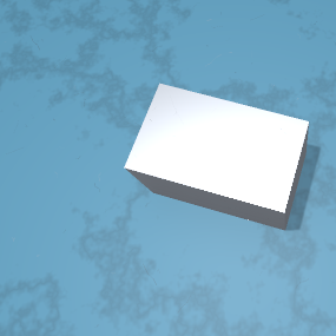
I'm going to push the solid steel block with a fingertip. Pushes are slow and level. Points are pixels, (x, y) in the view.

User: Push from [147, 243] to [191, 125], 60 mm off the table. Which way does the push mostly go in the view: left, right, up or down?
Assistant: up

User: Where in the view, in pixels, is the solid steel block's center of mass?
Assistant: [225, 160]

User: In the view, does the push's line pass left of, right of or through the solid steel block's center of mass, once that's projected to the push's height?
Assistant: Left of it

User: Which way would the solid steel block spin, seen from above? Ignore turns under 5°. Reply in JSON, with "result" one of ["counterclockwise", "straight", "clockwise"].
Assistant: {"result": "clockwise"}
